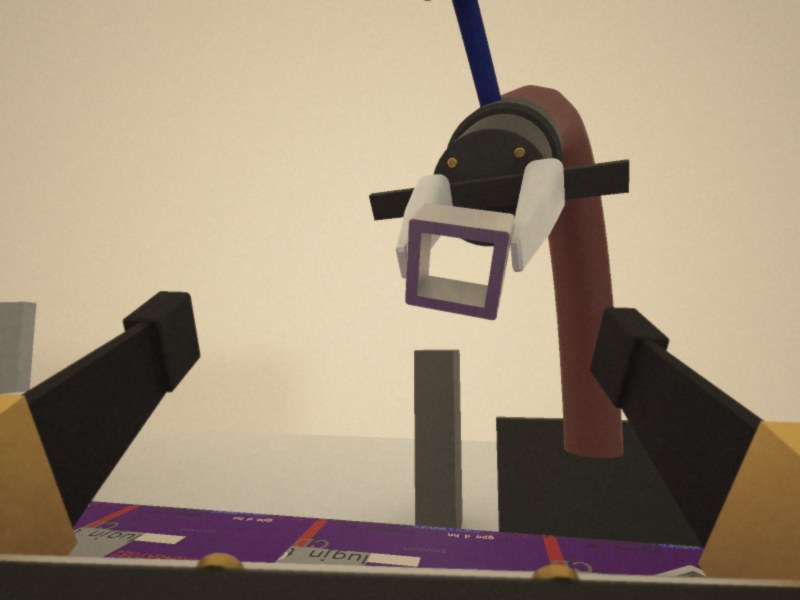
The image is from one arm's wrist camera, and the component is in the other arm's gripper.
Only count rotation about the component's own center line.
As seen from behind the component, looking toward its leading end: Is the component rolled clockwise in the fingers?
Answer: no

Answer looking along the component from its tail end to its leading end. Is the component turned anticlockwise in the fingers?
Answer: yes

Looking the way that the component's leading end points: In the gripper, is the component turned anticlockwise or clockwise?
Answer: anticlockwise
